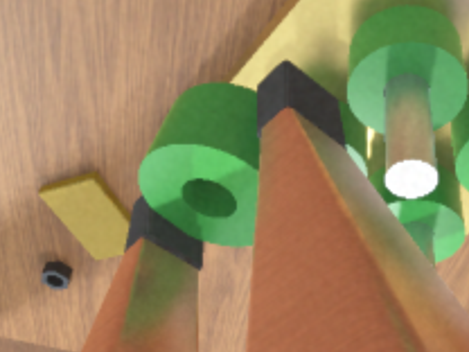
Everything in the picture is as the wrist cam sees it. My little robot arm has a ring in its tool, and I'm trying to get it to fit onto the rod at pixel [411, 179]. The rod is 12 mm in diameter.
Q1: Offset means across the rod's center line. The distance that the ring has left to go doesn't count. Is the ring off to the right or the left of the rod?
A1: It's off to the left.
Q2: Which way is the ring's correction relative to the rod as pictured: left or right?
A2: Right
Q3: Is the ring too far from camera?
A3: No
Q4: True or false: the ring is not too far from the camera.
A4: True
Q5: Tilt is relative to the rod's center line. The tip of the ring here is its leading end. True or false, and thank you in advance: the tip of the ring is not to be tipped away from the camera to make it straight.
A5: False
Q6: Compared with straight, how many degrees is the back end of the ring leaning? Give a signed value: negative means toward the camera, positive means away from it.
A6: +5°
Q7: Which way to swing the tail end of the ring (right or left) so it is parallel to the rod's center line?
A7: Right
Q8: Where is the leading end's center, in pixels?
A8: (235, 136)
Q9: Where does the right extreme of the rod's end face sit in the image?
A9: (437, 181)
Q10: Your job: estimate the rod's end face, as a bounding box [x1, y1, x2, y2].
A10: [385, 160, 437, 197]
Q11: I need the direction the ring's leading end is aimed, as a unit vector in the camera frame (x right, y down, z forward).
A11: [0.30, -0.71, 0.63]
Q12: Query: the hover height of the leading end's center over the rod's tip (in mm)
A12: 4.4 mm
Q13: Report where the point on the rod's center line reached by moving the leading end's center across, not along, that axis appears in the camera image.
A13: (412, 192)
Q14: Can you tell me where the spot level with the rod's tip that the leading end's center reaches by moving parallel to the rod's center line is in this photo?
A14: (238, 124)
